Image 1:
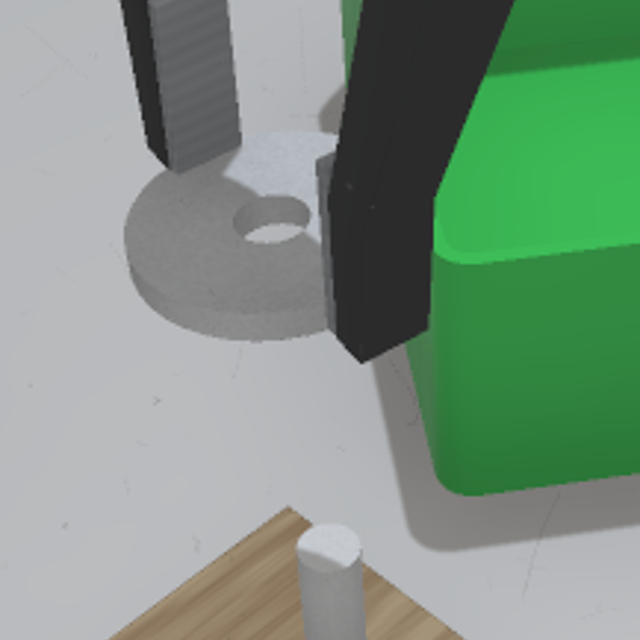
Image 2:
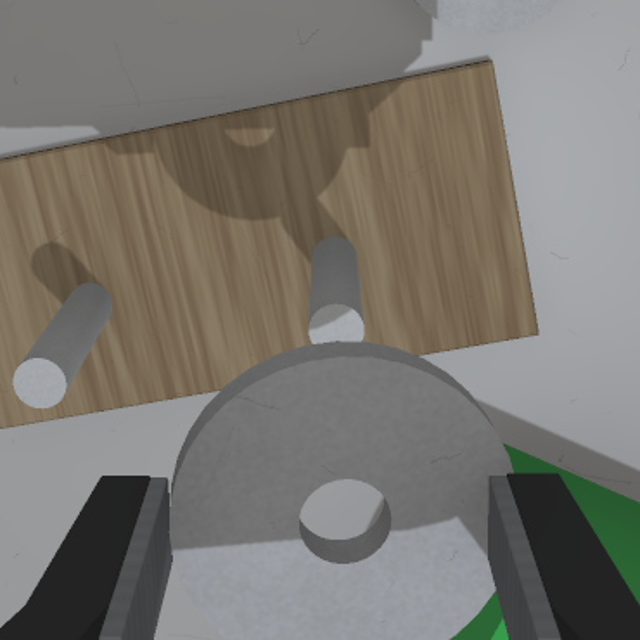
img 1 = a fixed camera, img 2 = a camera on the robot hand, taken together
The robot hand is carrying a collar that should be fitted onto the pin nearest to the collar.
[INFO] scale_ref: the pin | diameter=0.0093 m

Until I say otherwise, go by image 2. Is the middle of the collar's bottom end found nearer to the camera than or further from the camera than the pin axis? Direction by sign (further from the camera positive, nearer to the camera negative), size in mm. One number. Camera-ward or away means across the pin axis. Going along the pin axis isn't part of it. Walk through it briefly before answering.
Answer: Image 2: leading end at (339, 499), pin at (336, 330)
Image 1: leading end at (276, 247), pin at (328, 547)
Let g be the gap along the axis, d the offset away from image 2's camera, and s the offset to the right in image 2
s ≈ -0.1 mm
In image 2 it looks 18.2 mm out along the axis: 0.36 g + 0.93 d = 18.2
In image 1 it looks 37.9 mm out along the axis: 0.65 g + 0.39 d + 0.66 s = 37.9
Solving: g = 60.8 mm, d = -4.0 mm
Answer: -4.0
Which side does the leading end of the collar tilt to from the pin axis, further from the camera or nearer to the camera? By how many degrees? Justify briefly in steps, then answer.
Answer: If it were straight, the collar would be seen about 30° from end-on
It's seen about 30° from end-on
Its rear end leans 30 - 30 = 0°
Answer: 0°
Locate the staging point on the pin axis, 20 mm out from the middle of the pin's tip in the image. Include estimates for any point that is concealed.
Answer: (337, 379)
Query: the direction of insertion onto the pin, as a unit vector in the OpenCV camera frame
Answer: [0.06, -0.21, 0.98]
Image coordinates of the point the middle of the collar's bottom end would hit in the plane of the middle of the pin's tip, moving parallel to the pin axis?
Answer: (335, 306)
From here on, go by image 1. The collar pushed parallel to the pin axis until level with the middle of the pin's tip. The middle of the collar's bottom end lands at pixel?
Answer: (305, 561)
